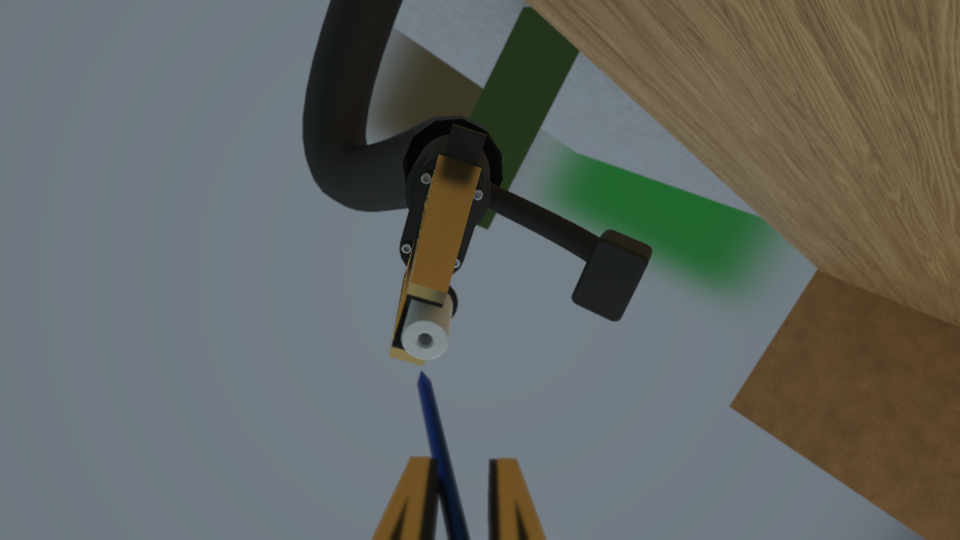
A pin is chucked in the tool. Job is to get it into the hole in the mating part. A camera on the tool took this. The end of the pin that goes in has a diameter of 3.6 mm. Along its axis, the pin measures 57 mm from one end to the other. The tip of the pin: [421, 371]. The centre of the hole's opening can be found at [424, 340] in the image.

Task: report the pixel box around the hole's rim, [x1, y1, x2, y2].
[417, 334, 432, 346]

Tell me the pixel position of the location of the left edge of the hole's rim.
[417, 339]

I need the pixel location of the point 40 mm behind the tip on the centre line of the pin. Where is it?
[448, 493]

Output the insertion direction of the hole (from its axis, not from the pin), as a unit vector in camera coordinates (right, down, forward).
[0.01, -0.41, 0.91]

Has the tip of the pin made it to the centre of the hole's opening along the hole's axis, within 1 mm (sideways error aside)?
no

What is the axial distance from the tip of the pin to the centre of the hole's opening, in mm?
11.2 mm

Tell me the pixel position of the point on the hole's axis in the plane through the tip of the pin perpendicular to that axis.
[420, 363]

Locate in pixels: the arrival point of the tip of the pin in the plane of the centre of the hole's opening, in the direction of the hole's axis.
[426, 347]

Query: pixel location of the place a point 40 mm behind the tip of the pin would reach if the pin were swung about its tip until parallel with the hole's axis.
[397, 500]

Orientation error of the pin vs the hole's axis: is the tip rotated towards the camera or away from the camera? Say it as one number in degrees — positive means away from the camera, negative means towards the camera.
4

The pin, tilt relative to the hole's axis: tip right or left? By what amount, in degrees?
left, 13 degrees

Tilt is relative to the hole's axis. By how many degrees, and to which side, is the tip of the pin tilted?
13° to the left

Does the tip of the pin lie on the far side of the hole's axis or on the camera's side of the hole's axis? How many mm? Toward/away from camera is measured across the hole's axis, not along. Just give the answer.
far side, 2.3 mm

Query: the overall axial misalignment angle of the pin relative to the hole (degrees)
13 degrees
